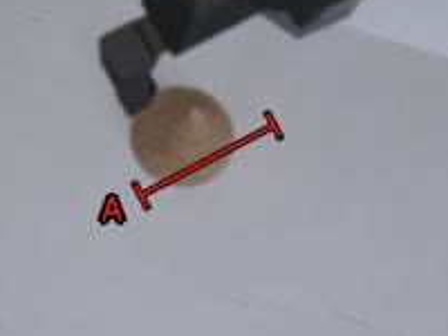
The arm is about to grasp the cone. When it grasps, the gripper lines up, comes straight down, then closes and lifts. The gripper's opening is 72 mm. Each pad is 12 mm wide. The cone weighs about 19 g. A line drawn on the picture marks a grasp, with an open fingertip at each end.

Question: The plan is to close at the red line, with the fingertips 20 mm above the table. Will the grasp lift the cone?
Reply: No.
